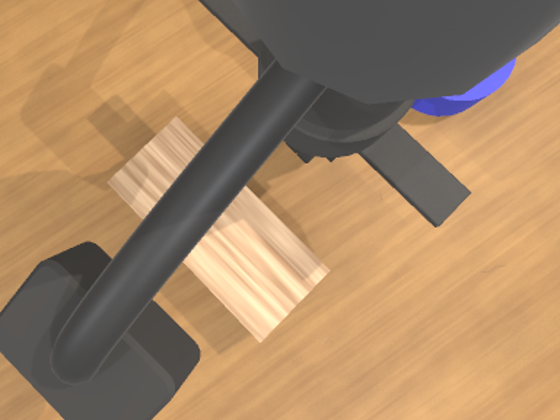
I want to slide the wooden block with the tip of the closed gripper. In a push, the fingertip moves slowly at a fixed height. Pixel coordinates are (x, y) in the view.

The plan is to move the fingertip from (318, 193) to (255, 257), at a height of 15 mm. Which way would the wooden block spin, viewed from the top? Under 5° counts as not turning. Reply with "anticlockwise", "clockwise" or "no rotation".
clockwise
